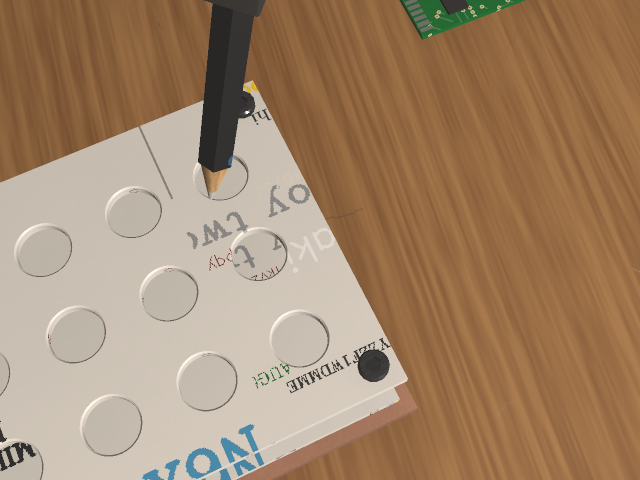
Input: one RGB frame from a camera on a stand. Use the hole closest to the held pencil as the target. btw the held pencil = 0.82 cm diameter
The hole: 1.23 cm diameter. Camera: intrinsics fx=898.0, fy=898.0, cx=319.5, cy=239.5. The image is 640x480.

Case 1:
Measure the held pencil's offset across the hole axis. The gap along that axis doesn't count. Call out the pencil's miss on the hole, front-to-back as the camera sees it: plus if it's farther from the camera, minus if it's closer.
-5.9 mm

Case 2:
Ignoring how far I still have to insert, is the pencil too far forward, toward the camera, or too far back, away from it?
It's too far forward.

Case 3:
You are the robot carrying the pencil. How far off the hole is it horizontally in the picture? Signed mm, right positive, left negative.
-3.5 mm

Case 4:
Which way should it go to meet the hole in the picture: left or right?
Right

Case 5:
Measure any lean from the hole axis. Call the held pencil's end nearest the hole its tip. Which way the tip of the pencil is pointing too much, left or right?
It points too much to the left.

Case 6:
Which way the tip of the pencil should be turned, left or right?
It should be turned to the right.

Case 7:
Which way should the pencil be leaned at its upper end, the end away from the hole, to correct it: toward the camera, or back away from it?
Toward the camera
